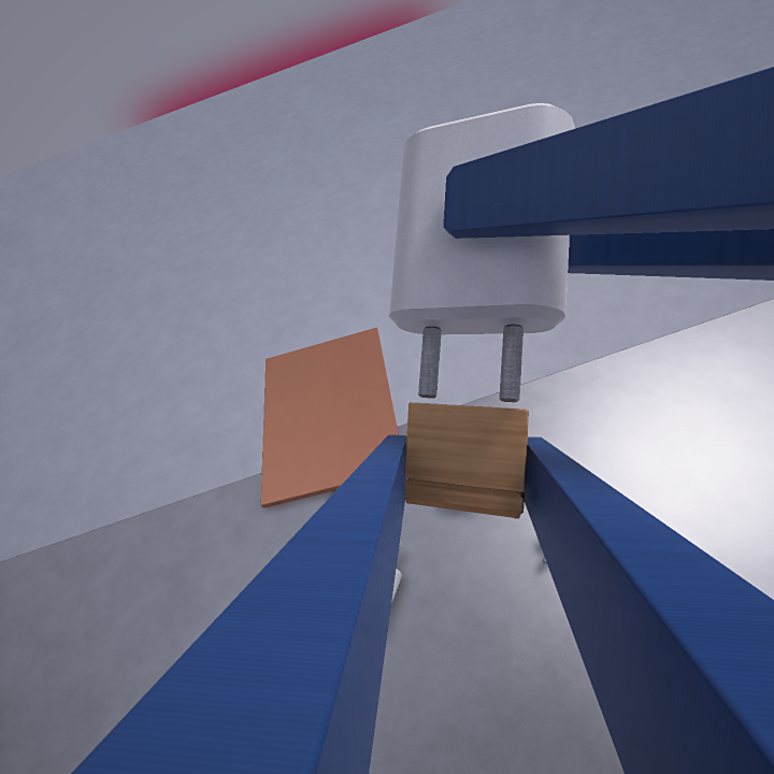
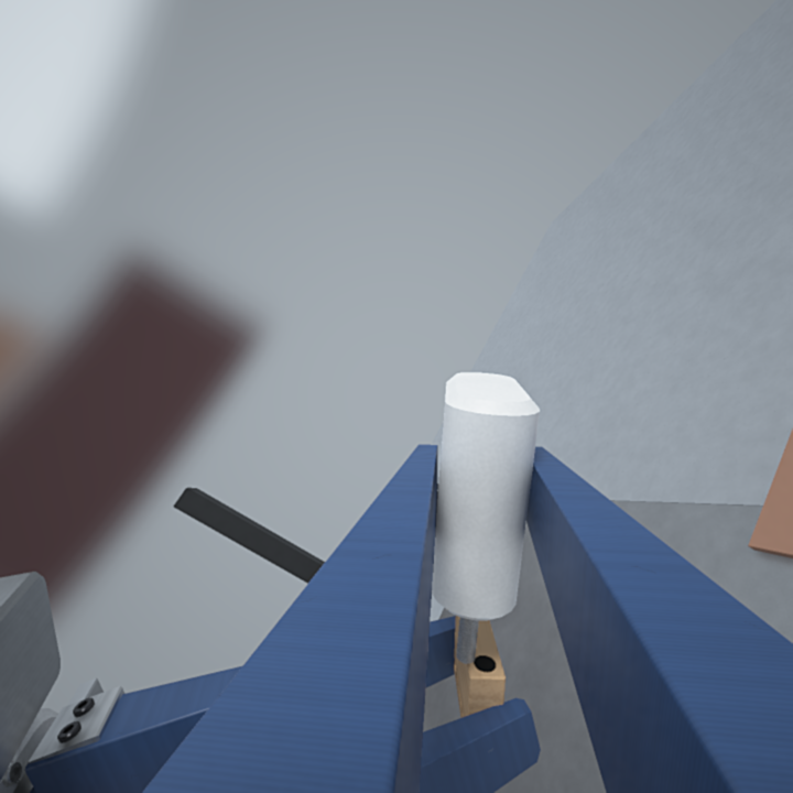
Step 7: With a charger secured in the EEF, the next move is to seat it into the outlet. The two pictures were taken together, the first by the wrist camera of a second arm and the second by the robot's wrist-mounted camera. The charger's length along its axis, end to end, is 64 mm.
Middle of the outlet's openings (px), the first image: (468,405)
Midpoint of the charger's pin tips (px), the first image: (466,399)
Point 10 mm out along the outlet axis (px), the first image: (470,363)
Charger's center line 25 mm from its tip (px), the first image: (473,292)
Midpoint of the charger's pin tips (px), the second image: (464,630)
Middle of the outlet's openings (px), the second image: (478,634)
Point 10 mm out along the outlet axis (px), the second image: (479,600)
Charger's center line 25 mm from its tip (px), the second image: (473,540)
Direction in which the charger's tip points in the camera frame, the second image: [-0.05, 0.98, 0.20]
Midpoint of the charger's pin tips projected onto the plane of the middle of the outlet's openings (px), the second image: (464,634)
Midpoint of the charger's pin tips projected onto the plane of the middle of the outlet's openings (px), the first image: (466,405)
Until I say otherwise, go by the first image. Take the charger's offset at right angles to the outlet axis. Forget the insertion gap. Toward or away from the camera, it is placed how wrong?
Too much toward the camera
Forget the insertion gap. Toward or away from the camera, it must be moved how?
Away from the camera
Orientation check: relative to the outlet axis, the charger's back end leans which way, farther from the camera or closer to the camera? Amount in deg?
3° farther
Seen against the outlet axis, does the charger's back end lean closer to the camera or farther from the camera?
Farther
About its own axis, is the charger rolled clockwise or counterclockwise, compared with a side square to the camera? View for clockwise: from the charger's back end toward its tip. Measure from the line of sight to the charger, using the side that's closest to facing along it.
Clockwise
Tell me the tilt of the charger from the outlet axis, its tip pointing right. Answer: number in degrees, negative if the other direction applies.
-1
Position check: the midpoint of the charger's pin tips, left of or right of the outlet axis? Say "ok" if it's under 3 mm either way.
ok
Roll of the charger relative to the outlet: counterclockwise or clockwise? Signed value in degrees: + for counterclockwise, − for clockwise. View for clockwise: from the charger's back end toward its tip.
-6
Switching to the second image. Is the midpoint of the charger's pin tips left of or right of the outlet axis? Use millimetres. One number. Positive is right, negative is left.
-4
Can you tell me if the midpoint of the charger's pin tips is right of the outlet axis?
No
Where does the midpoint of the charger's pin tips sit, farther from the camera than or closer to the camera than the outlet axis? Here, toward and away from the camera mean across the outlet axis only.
Closer
